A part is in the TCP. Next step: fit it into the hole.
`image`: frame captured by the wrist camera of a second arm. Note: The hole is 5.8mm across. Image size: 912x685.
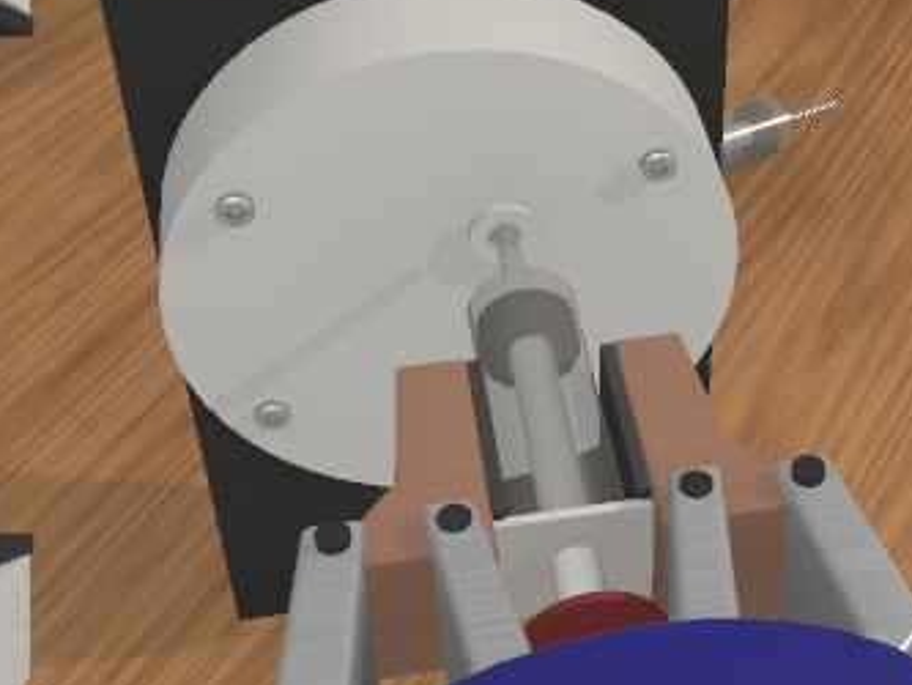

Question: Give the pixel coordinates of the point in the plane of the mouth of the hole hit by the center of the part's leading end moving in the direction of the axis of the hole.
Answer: (503, 222)
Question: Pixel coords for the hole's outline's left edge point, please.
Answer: (487, 241)
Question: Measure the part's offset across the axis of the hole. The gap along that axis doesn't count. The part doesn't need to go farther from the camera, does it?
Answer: Yes, it does.
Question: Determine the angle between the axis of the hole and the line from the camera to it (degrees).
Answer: 40°
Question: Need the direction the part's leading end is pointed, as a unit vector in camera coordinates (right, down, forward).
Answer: [-0.22, -0.64, 0.74]
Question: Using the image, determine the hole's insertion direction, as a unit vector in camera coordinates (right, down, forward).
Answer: [-0.22, -0.65, 0.73]
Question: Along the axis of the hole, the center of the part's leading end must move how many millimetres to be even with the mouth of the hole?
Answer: 1.9 mm
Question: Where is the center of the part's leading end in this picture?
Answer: (504, 229)
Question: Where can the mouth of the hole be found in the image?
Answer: (504, 237)
